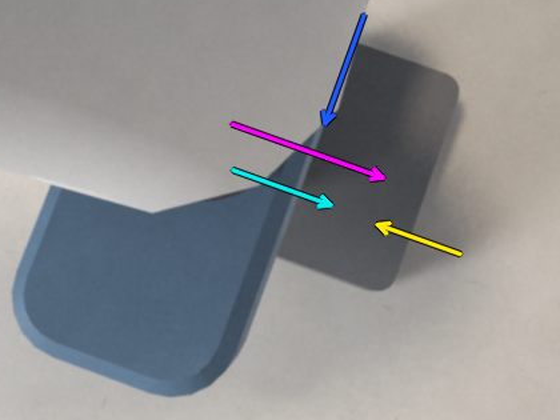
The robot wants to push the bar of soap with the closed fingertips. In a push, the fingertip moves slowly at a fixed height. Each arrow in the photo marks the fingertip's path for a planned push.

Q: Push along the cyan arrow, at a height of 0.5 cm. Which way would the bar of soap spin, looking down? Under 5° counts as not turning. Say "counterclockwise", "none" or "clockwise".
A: counterclockwise

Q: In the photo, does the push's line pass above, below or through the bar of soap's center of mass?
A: Below it

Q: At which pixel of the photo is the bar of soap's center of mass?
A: (353, 166)
